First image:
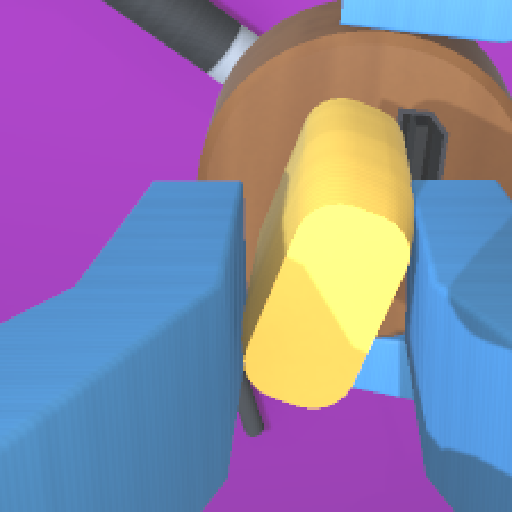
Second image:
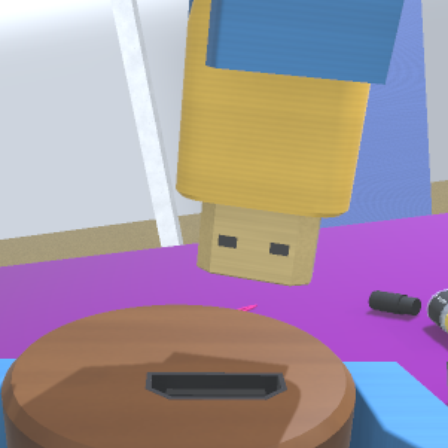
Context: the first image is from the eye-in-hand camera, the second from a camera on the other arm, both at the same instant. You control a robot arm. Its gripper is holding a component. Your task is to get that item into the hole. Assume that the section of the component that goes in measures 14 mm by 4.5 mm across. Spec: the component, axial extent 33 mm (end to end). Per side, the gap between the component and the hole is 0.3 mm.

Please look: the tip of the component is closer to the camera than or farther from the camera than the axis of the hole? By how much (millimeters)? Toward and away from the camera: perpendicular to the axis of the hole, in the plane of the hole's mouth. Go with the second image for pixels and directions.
farther, 11.1 mm
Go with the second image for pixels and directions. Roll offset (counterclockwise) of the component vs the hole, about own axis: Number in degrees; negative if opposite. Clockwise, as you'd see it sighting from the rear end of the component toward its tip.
-17
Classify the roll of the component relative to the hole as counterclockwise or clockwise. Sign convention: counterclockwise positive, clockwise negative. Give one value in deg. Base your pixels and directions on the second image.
-17
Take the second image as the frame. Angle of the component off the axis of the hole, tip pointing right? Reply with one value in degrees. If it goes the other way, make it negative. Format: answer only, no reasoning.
-4
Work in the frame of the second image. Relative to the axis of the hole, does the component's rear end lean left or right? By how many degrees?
right, 4 degrees
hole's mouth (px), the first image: (417, 171)
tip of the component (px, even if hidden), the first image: (331, 161)
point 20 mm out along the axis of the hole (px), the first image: (432, 253)
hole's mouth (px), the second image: (216, 385)
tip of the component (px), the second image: (252, 275)
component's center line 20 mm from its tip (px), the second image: (273, 102)
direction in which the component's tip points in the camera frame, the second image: [-0.09, 0.92, 0.37]
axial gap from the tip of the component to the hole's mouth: 9.5 mm
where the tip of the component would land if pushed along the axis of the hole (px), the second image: (248, 345)
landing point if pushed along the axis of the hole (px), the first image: (331, 128)
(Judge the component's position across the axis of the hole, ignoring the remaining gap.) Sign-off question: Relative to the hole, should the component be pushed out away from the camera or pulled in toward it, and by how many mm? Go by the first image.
Out away from the camera, 6.7 mm
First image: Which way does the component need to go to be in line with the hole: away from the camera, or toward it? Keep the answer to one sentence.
It needs to go away from the camera.
